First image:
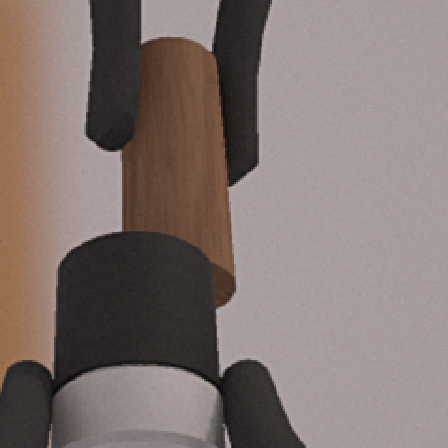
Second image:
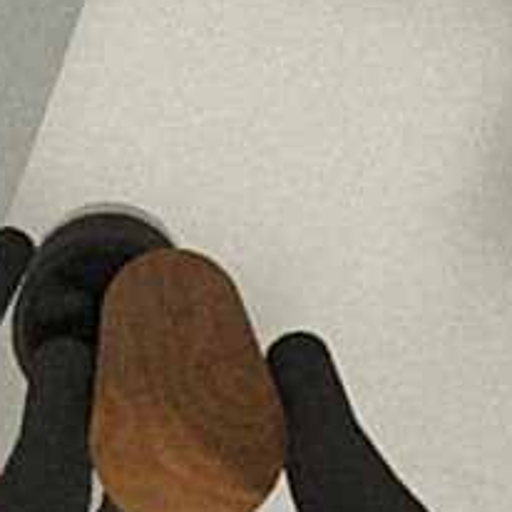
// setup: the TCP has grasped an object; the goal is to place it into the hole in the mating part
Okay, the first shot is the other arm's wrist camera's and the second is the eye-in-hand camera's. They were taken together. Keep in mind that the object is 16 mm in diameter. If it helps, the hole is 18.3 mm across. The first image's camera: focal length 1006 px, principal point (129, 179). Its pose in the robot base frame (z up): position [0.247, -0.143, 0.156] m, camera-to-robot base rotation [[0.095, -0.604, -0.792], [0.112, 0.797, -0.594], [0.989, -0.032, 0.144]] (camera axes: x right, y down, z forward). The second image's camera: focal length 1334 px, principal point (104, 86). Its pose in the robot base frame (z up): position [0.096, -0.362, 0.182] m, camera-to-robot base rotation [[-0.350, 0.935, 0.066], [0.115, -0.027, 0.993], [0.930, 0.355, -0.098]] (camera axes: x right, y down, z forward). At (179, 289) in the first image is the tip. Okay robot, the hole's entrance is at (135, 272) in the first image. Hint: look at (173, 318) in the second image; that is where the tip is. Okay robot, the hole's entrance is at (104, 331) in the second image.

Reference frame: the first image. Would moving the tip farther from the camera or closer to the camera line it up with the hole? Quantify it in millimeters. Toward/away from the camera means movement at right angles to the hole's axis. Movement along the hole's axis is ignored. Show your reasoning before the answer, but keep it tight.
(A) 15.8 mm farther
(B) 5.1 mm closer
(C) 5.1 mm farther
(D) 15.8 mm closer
The first image: tip at (179, 289), hole at (135, 272)
The second image: tip at (173, 318), hole at (104, 331)
Let g be the gap along the axis, d the offset away from the first image's camera, and s the offset to the right in the first image
s ≈ 6.1 mm
In the first image it looks -2.4 mm out along the axis: 0.85 g - 0.53 d + 0.01 s = -2.4
In the second image it looks -2.1 mm out along the axis: 0.24 g - 0.89 d + 0.39 s = -2.1
Solving: g = 0.3 mm, d = 5.1 mm
Answer: B
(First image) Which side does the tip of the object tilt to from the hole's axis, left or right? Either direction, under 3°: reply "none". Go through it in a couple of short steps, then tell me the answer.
Tip at (179, 289)
30 mm back along its center line: (171, 126)
If it were straight, that would be at (171, 126)
The difference has a component of 0.0 px right
At about 6.32 px/mm, that's 0.0 / 6.32 = 0.0 mm
Its rear end leans asin(0.0 / 30) = 0° that way
Answer: none
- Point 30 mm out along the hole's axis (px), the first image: (132, 107)
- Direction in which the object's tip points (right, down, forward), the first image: [0.01, 0.80, -0.61]
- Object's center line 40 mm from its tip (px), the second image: (187, 432)
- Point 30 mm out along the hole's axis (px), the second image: (97, 412)
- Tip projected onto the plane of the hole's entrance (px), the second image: (173, 318)
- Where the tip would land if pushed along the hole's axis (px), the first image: (179, 290)
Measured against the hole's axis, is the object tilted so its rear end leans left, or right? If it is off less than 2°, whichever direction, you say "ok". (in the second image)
ok
